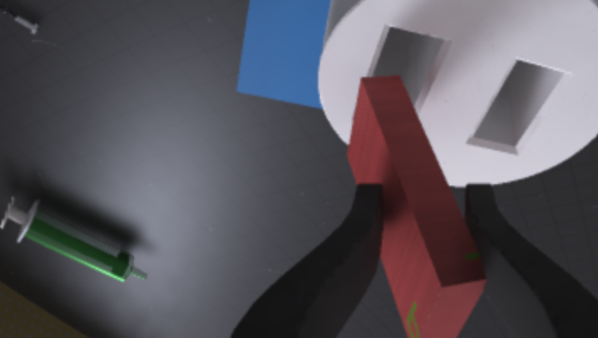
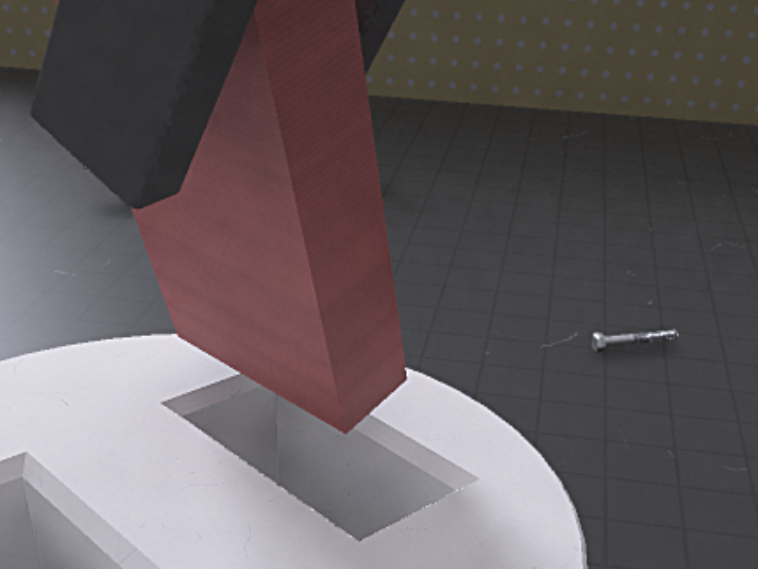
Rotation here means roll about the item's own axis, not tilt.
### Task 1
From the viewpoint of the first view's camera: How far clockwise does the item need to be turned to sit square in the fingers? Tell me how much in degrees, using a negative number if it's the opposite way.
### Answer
-12
